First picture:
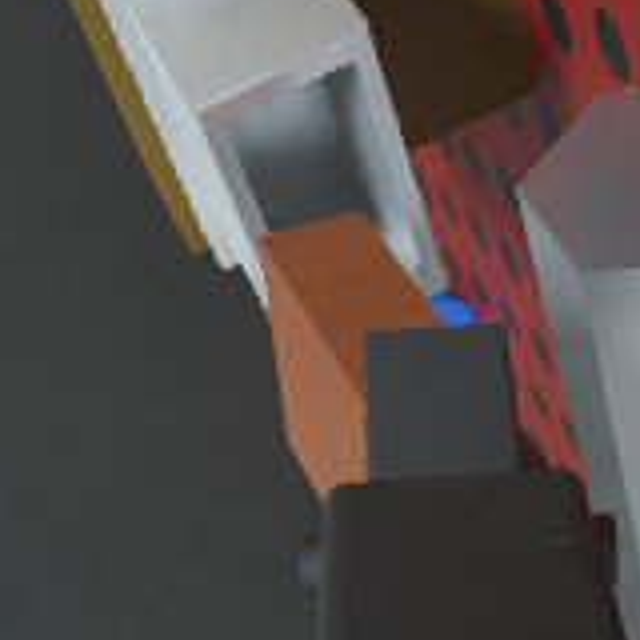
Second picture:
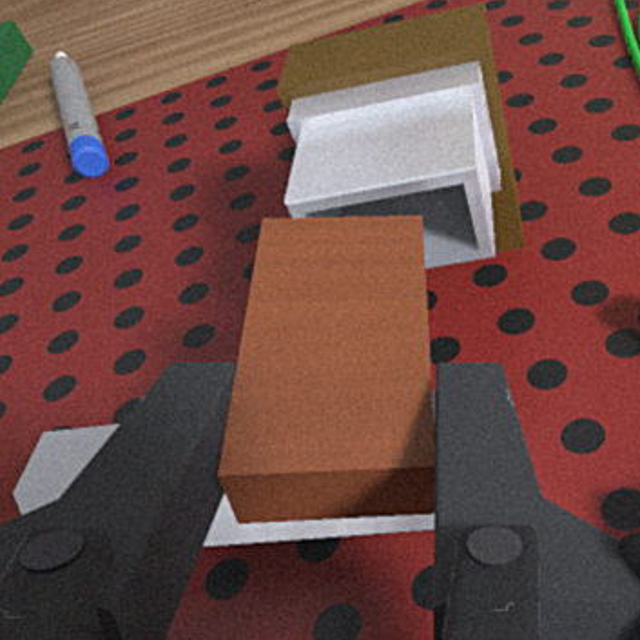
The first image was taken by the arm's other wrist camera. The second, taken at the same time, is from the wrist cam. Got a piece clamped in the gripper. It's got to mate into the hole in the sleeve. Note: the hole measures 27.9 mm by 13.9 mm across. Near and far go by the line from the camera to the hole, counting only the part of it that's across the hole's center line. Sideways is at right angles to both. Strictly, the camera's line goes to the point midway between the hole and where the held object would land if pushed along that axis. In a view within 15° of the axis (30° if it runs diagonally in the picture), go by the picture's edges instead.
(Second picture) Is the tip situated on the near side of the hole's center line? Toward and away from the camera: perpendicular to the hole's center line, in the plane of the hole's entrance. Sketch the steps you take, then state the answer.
The second picture: tip at (346, 244), hole at (393, 231)
The first picture: tip at (323, 331), hole at (331, 207)
Let g be the gap along the axis, d the offset away from the second picture's camera, and s the offset to the right in the second picture
s ≈ -7.6 mm
In the second picture it looks 2.7 mm out along the axis: 0.6 g + 0.8 d + 0.04 s = 2.7
In the first picture it looks -7.5 mm across the axis (right is positive): 0.84 d + 0.54 s = -7.5
Solving: g = 10.4 mm, d = -4.0 mm
So: yes

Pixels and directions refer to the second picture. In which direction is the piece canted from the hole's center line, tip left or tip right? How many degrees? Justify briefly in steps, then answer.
Tip at (346, 244)
30 mm back along its center line: (339, 384)
If it were straight, that would be at (328, 384)
The difference has a component of 11.1 px right
At about 7.58 px/mm, that's 11.1 / 7.58 = 1.5 mm
Its rear end leans asin(1.5 / 30) = 3° that way, so its tip points left
So: 3° left

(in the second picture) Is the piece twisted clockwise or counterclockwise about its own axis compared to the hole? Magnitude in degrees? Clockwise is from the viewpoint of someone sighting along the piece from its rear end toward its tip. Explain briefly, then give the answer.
Across its tip, its midline runs from (268, 246) to (422, 242)
Matched to the hole, that would run from (273, 259) to (420, 228)
So it's rolled about 13° clockwise
So: 13° clockwise

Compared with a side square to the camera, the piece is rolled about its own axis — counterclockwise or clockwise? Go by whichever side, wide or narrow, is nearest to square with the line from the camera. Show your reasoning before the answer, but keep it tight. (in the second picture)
Across its tip, its midline runs from (268, 246) to (422, 242)
Square to the camera, that would run from (267, 237) to (422, 251)
So it's rolled about 8° counterclockwise
So: counterclockwise

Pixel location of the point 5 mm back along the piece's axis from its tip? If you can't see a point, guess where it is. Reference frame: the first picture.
(340, 357)

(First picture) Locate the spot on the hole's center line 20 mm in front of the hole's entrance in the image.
(401, 314)

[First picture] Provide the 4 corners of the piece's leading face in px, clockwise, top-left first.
(258, 237), (361, 210), (381, 415), (288, 442)

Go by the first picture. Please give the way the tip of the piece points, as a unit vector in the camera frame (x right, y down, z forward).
[-0.37, -0.65, 0.67]

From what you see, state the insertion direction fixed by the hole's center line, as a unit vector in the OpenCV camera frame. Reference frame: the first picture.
[-0.36, -0.68, 0.63]

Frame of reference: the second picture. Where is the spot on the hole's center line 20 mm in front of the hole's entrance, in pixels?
(388, 309)

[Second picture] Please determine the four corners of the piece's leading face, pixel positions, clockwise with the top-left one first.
(262, 218), (422, 215), (423, 268), (274, 272)

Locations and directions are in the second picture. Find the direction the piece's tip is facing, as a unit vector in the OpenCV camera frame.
[-0.08, -0.77, 0.64]

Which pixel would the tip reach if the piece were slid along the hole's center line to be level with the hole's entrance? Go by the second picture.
(351, 206)

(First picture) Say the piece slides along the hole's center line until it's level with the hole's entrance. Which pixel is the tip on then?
(290, 276)
